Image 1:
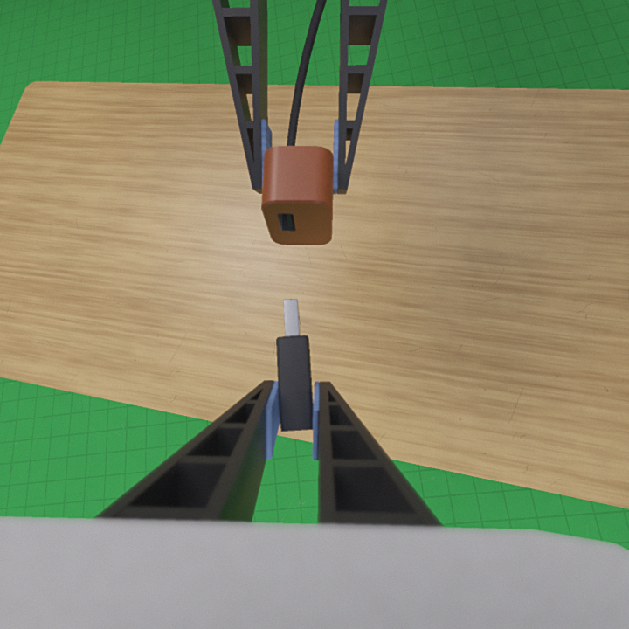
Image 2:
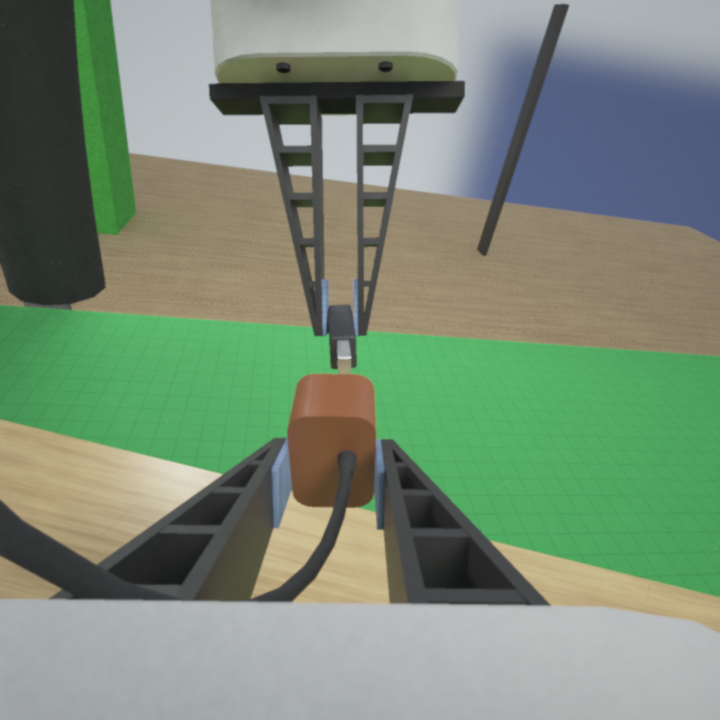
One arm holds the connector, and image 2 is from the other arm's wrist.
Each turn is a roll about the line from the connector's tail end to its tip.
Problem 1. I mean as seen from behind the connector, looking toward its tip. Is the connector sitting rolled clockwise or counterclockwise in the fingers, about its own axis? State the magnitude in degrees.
0 deg
